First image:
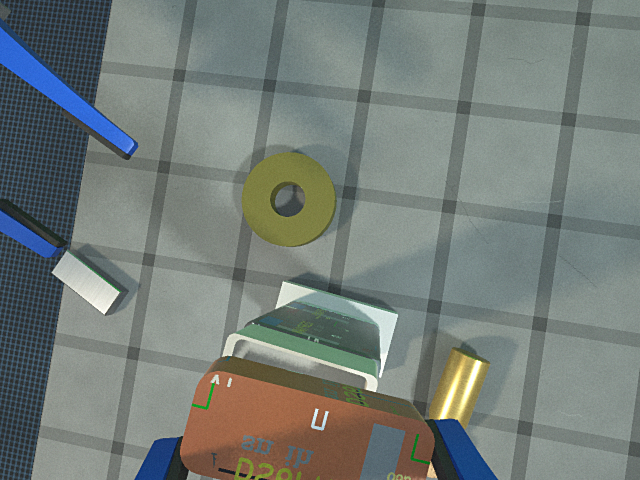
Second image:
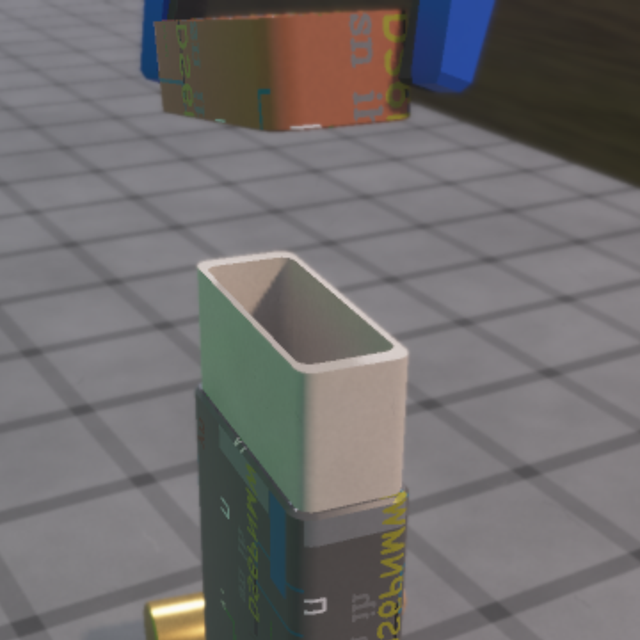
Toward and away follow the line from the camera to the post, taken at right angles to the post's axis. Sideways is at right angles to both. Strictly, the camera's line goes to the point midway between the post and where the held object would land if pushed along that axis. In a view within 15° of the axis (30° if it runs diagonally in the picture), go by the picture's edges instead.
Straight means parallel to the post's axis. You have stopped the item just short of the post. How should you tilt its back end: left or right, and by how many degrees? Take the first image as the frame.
Left, 9°

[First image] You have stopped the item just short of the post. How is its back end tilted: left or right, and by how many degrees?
Right, 9°

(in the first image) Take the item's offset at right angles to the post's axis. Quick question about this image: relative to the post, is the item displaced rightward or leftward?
It's displaced rightward.

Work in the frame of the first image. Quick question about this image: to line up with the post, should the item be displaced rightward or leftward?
It should be displaced leftward.

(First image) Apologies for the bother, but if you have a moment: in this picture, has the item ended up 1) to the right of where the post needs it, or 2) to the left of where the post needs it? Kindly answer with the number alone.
1

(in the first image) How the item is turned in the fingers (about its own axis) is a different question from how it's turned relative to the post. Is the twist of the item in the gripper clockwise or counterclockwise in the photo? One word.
clockwise

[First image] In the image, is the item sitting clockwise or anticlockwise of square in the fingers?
clockwise
